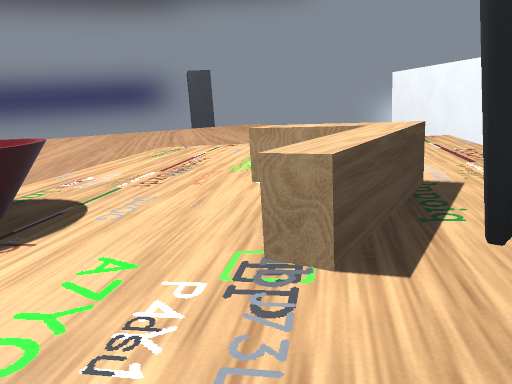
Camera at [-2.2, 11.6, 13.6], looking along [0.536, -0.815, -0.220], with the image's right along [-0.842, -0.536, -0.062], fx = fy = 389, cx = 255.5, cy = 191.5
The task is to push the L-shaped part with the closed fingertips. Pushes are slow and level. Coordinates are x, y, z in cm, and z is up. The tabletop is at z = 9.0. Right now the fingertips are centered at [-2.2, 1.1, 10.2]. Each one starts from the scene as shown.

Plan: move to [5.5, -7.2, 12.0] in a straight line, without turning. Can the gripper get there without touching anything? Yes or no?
No

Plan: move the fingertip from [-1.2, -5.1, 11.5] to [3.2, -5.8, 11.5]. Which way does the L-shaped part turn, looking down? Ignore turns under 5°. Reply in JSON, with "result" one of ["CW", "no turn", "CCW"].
{"result": "no turn"}

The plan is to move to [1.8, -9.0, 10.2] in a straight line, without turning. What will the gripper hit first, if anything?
The L-shaped part

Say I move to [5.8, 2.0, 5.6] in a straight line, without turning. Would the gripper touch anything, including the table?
Yes

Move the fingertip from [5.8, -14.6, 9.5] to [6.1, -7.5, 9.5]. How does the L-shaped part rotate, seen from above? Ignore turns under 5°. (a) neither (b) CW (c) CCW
c

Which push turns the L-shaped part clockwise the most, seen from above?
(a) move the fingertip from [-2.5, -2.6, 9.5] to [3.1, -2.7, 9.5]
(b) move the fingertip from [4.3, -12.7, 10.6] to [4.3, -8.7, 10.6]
(a)
